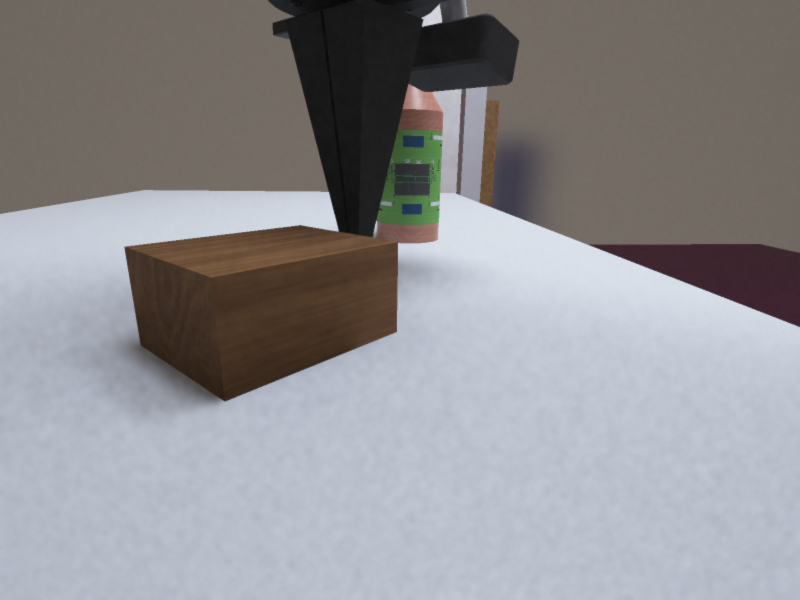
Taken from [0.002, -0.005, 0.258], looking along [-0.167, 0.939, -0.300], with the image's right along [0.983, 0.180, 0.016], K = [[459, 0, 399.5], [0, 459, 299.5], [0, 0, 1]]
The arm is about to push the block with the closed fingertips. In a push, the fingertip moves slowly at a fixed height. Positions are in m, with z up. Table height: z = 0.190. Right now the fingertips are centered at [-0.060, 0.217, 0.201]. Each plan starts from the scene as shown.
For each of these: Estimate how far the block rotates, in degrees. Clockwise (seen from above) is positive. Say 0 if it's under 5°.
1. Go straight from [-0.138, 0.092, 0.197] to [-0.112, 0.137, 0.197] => 8
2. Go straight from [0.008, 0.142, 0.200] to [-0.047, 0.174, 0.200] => -25
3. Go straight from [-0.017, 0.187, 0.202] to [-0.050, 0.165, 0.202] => 0
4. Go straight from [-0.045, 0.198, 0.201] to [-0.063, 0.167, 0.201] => 0
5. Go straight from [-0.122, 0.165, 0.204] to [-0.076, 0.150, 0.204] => 0
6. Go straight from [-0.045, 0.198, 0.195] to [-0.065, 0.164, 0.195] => 0
